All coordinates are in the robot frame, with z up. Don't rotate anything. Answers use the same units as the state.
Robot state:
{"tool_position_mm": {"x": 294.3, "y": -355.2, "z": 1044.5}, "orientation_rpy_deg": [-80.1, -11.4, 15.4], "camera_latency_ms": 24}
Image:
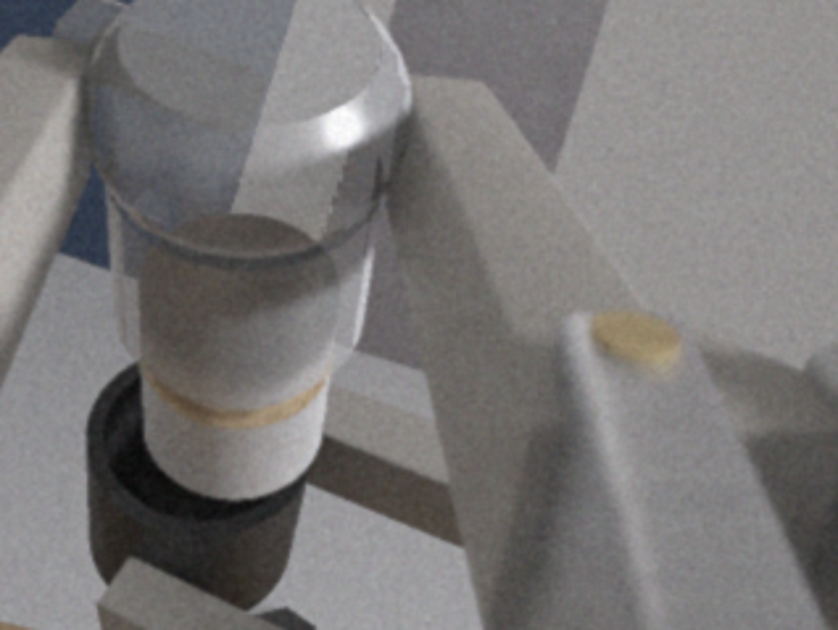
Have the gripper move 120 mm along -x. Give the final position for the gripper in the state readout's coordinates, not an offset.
{"x": 174.3, "y": -355.2, "z": 1044.5}
